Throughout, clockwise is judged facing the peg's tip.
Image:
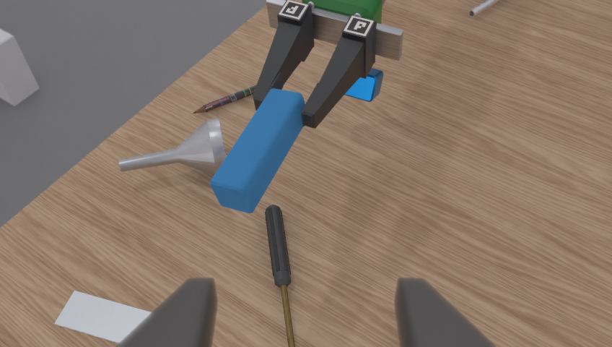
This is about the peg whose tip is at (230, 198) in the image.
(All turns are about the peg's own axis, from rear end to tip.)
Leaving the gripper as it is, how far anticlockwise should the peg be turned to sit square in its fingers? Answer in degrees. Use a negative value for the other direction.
-9
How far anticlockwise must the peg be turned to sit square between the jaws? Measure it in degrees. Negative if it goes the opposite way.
-9
